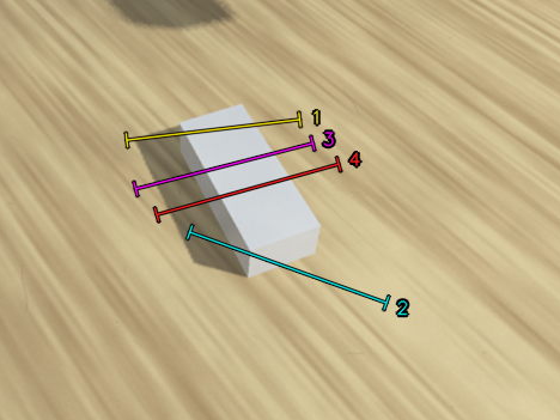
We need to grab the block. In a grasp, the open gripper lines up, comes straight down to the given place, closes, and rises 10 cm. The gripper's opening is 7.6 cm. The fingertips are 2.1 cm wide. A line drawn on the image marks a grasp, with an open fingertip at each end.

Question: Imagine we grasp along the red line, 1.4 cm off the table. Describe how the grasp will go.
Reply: It's held firmly, and lifts cleanly.
